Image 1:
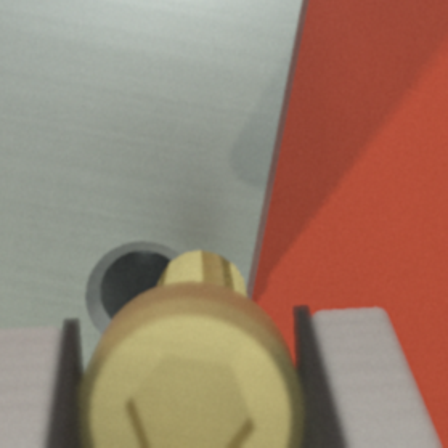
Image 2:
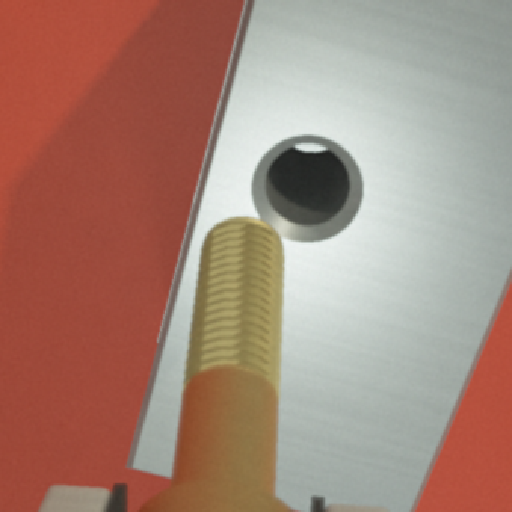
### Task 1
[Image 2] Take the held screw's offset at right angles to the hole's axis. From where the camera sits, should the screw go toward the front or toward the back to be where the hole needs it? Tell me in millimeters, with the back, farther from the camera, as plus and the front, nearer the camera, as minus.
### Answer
-5.3 mm
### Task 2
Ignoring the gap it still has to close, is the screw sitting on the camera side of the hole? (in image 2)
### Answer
No
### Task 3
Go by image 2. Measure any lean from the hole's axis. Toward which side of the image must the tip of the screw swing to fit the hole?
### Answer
Right
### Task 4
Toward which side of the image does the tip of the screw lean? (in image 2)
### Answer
Left
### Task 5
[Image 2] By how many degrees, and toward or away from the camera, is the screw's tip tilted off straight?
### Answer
12 degrees, toward the camera.
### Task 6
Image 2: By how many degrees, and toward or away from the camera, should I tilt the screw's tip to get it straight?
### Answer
12 degrees, away from the camera.
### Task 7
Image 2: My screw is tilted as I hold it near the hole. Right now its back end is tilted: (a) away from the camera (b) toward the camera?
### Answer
a
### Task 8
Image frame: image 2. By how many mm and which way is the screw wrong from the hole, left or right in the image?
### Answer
7.9 mm left
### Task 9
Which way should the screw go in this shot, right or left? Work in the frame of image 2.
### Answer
It should go right.
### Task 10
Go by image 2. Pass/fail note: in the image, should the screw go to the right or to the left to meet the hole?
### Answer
To the right
